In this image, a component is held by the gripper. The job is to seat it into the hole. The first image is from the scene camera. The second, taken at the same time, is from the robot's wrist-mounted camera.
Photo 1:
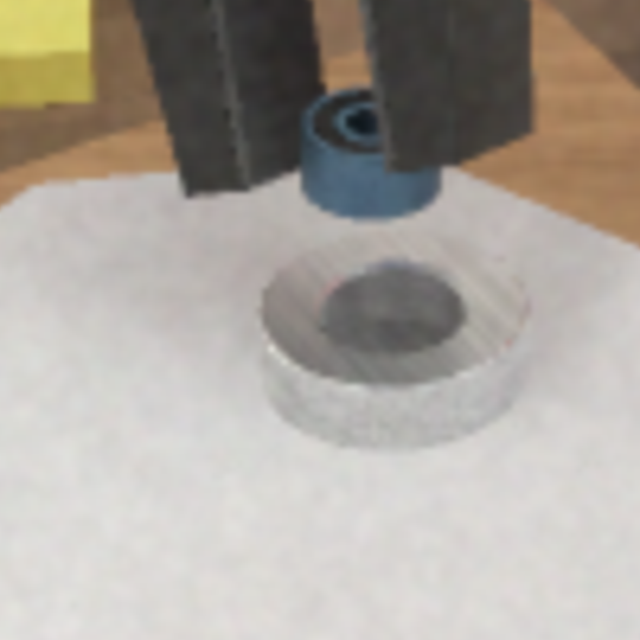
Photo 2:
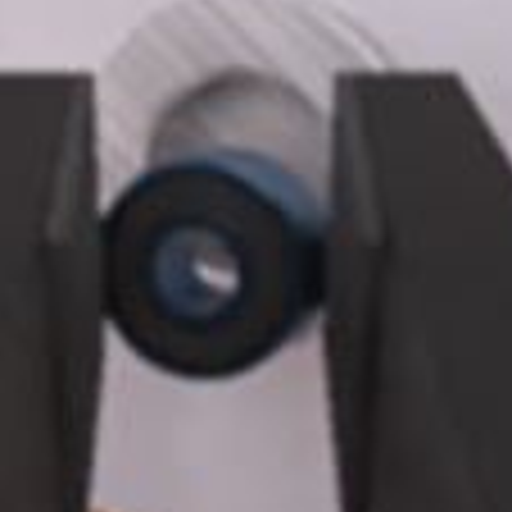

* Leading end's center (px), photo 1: (370, 182)
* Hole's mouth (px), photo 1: (391, 307)
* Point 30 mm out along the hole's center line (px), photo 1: (384, 94)
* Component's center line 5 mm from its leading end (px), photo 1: (371, 145)
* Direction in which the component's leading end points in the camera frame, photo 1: [0.02, 0.77, 0.64]
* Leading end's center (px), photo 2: (231, 253)
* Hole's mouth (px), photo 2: (233, 176)
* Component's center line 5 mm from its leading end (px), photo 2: (210, 264)
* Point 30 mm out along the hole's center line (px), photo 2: (109, 202)
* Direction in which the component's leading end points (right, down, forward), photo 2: [0.33, -0.17, 0.93]
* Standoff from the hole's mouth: 14 mm
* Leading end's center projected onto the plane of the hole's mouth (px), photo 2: (276, 237)
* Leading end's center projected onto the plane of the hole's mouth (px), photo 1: (374, 277)

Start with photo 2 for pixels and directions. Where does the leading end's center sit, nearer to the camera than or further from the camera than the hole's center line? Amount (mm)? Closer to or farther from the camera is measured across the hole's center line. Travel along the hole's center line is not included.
2 mm nearer

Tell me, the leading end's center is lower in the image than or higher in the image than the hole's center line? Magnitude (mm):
6 mm lower

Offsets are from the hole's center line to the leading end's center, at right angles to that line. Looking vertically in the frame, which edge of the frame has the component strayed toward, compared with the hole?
The bottom edge

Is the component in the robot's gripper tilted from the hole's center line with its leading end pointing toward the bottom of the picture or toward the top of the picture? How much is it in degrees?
3° up

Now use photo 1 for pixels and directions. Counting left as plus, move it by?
-2 mm

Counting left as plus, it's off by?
2 mm
